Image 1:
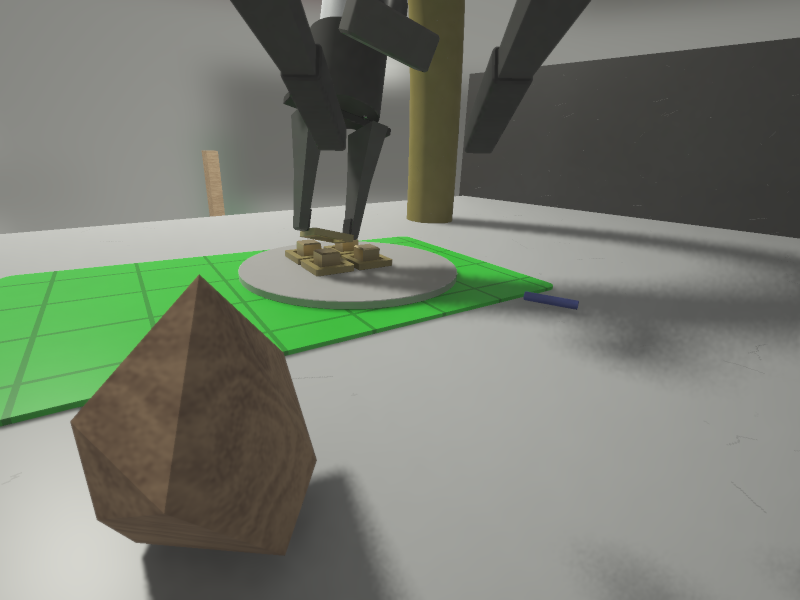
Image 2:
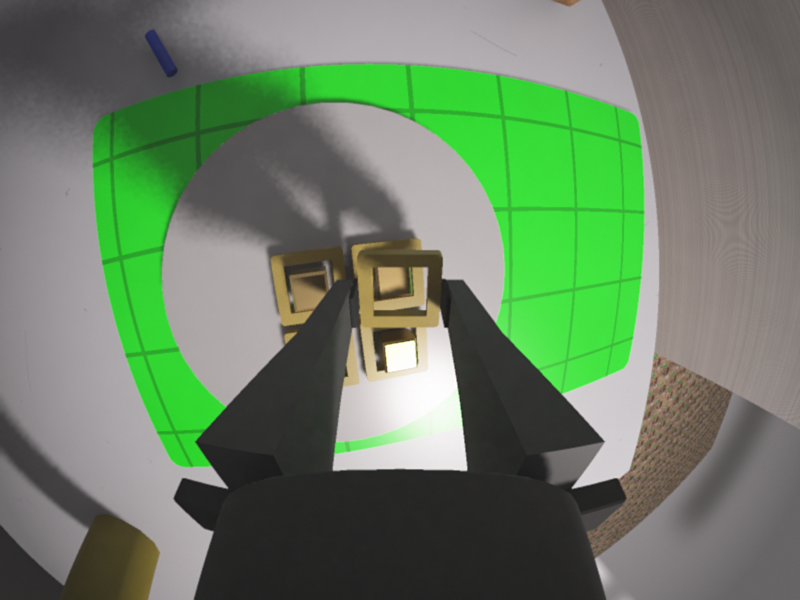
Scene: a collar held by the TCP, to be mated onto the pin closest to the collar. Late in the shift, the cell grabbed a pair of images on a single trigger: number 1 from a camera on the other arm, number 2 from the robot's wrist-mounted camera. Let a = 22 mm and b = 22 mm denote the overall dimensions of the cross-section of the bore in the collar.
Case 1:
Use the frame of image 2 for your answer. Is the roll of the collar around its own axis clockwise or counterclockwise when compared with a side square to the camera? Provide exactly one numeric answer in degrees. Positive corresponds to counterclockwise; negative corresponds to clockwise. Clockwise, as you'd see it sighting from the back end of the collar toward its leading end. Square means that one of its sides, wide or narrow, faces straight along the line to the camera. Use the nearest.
0
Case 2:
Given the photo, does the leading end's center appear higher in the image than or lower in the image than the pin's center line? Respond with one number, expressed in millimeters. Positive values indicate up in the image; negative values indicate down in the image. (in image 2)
-0.9
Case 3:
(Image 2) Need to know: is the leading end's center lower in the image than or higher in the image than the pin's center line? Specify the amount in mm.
lower, 0.9 mm
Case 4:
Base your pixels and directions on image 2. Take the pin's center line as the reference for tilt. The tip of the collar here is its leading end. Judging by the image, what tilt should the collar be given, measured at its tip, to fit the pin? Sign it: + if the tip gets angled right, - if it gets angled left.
-14°
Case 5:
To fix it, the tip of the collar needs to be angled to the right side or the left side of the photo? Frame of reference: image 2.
It needs to be angled to the left side.
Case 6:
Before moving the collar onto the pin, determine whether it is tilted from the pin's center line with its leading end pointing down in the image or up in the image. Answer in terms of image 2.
up
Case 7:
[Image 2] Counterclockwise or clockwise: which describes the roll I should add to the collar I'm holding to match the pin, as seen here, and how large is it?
Counterclockwise, 3°.
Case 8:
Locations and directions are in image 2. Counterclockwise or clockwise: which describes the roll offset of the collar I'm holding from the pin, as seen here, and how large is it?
Clockwise, 3°.
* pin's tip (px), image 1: (326, 250)
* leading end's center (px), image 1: (326, 239)
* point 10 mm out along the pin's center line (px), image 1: (326, 238)
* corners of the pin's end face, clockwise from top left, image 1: (315, 249), (330, 247), (338, 251), (322, 253)
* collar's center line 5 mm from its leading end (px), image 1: (326, 233)
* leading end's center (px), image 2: (400, 286)
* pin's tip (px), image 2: (394, 280)
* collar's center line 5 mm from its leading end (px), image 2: (400, 292)
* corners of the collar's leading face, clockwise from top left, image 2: (358, 249), (441, 249), (437, 320), (362, 320)
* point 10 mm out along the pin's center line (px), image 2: (400, 285)
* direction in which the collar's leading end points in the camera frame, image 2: [0.00, -0.49, 0.87]
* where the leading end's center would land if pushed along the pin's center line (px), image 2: (395, 282)
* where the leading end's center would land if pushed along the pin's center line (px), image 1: (326, 250)
